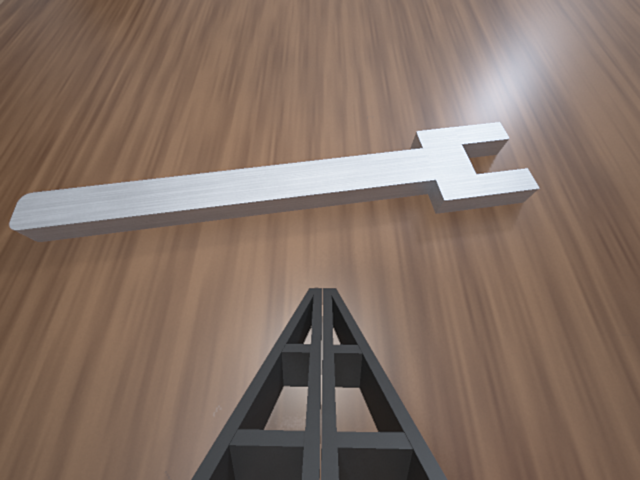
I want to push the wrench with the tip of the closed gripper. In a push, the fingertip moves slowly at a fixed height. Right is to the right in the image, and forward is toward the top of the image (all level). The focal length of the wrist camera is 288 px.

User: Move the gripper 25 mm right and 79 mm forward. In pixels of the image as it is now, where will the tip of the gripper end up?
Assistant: (381, 118)

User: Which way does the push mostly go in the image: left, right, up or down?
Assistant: up

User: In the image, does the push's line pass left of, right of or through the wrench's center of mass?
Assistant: Right of it

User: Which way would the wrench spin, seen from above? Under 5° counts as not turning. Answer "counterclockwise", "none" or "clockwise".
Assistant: counterclockwise
